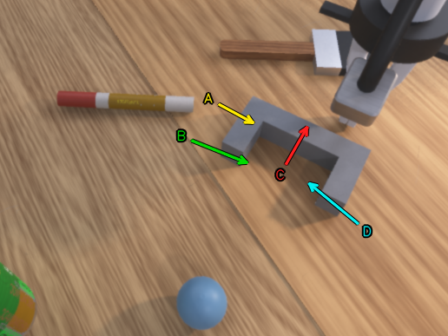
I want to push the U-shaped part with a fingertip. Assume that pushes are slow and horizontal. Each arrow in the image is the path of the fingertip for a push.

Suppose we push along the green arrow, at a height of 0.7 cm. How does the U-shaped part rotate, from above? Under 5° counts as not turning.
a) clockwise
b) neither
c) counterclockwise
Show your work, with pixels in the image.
The push goes from (192, 140) to (246, 162).
In the image, it goes mostly right.
The center of mass is at (296, 147).
The push's line passes below the center of mass.
Pushing right, below the center of mass, turns it counterclockwise.
Answer: c
